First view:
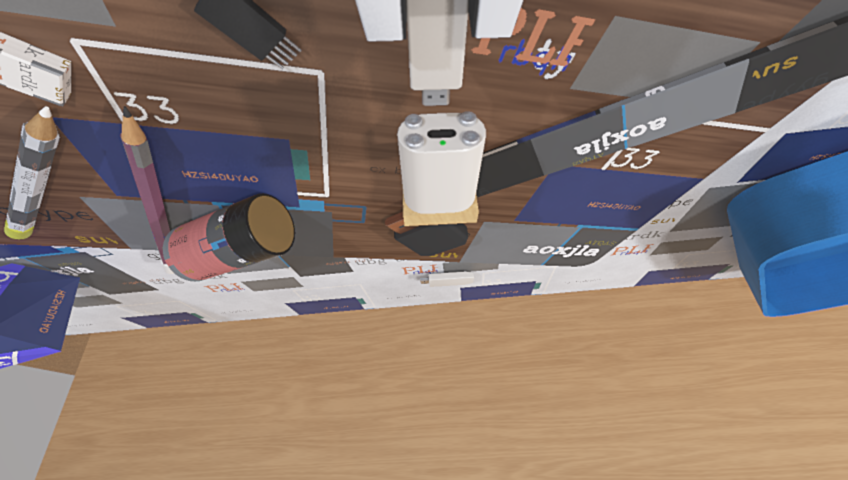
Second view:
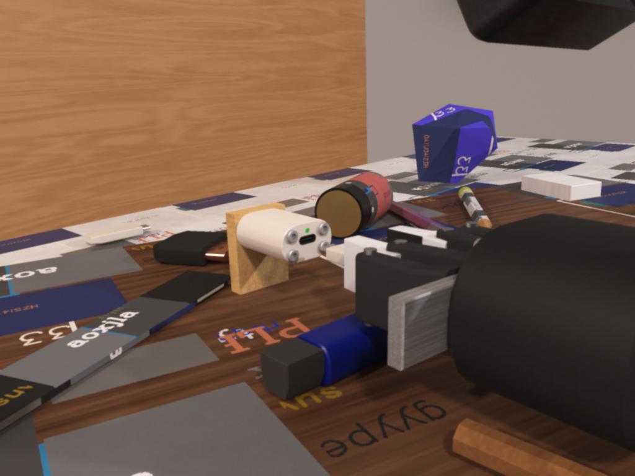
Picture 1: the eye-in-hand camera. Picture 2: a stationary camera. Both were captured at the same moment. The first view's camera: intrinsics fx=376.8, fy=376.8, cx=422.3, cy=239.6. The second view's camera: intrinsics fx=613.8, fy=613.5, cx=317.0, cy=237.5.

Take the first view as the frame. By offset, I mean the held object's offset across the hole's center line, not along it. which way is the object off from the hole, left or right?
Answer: left
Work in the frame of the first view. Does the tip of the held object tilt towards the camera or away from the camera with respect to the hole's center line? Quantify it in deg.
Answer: 0°
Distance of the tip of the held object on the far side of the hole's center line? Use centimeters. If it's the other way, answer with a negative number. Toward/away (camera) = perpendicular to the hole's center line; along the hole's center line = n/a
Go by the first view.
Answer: 0.20
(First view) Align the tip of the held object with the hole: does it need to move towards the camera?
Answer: yes
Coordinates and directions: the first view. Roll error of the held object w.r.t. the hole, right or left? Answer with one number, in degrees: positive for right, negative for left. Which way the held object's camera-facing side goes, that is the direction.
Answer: -2
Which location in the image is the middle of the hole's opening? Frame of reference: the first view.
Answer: (441, 133)
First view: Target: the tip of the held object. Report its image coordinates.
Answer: (435, 102)
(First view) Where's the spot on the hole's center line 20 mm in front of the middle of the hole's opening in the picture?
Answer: (443, 81)
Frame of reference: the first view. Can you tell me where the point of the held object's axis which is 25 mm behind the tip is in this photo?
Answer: (436, 21)
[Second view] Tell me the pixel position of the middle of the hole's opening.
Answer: (307, 239)
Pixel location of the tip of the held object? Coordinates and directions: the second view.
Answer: (327, 247)
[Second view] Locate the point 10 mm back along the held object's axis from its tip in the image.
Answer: (342, 252)
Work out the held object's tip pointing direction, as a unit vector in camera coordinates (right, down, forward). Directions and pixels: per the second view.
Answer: [-0.65, -0.18, 0.74]
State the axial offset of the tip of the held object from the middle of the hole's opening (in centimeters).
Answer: 1.07 cm
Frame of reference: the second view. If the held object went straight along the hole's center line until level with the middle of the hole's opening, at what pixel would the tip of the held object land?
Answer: (311, 243)
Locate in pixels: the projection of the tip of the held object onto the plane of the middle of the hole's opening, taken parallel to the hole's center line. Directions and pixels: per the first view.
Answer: (435, 129)
